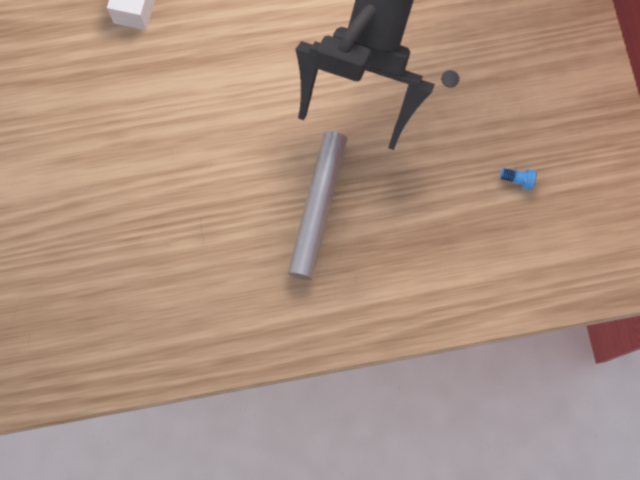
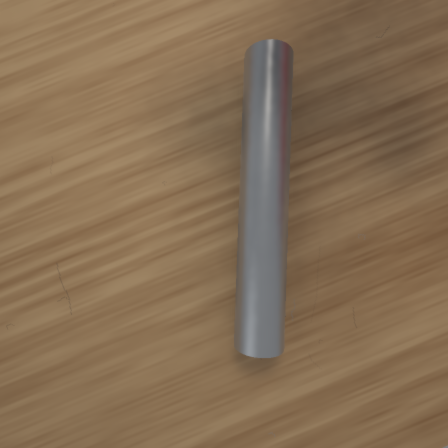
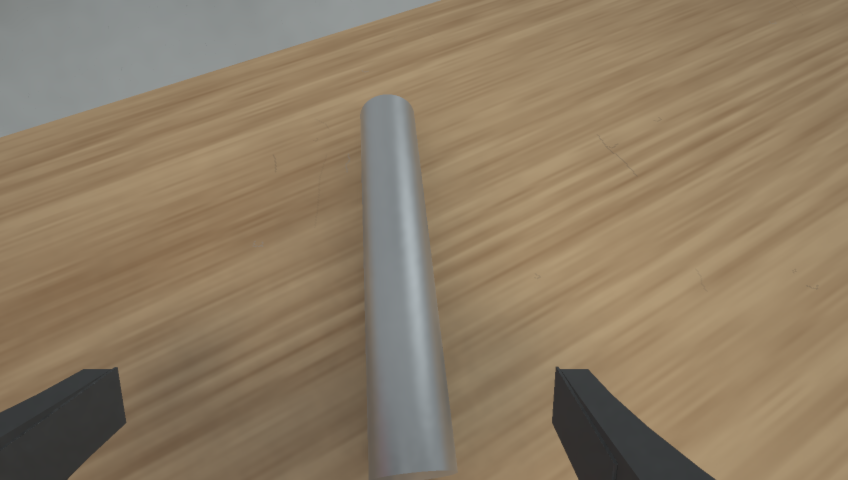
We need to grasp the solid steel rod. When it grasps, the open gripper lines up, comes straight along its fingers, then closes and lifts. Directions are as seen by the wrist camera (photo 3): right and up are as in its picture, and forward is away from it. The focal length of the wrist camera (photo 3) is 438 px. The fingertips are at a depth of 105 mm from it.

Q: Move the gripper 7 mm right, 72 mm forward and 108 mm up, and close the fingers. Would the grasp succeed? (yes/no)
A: no
